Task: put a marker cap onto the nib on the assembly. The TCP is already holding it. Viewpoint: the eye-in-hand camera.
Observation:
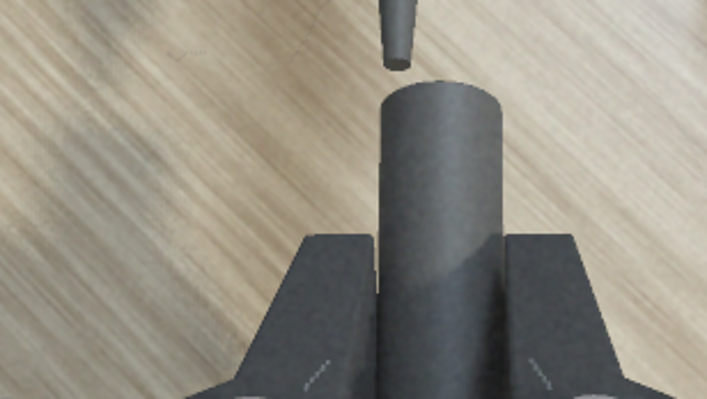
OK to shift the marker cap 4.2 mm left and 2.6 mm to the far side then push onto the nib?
Yes. It's already straight, so go ahead.
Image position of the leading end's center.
[441, 108]
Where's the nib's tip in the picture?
[397, 64]
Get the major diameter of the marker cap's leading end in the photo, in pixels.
121 px
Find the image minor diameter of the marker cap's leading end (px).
56 px
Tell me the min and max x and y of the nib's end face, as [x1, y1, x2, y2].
[383, 57, 410, 71]
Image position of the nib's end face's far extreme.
[397, 71]
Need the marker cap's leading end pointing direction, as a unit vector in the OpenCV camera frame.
[-0.01, -0.97, 0.25]
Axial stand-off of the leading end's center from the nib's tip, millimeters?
5.8 mm
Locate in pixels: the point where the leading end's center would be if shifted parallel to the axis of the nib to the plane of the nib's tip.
[441, 51]
